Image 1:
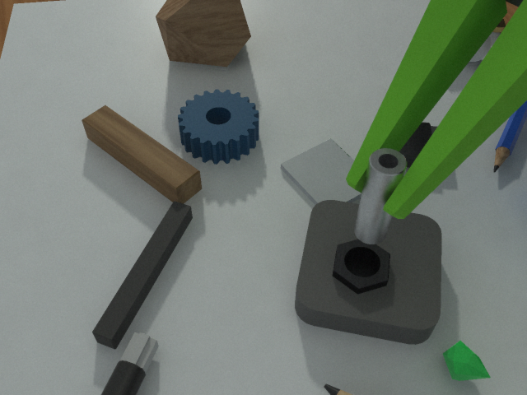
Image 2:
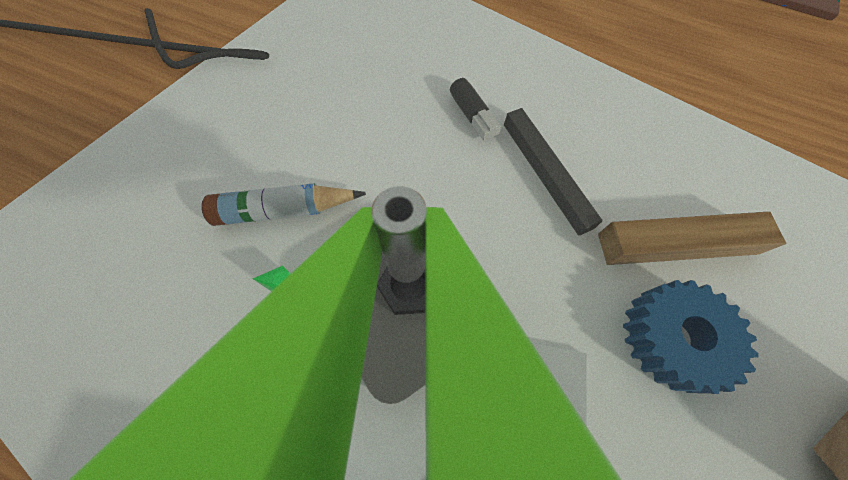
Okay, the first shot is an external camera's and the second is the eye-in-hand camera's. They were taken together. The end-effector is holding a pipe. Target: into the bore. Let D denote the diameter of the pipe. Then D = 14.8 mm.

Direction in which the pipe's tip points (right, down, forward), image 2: [0.00, 0.38, 0.92]
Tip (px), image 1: (370, 231)
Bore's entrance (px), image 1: (362, 261)
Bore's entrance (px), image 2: (409, 282)
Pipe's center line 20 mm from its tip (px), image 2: (403, 245)
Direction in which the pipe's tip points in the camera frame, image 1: [-0.01, 0.63, 0.78]
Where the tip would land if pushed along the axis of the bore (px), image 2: (409, 282)
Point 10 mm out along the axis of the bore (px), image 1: (365, 250)
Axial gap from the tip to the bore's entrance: 26 mm
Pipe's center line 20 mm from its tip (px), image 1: (377, 203)
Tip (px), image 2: (406, 264)
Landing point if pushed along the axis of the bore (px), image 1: (362, 262)

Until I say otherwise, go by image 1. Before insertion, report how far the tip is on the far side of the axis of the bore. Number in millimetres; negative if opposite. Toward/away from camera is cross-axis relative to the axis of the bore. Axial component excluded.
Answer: 0
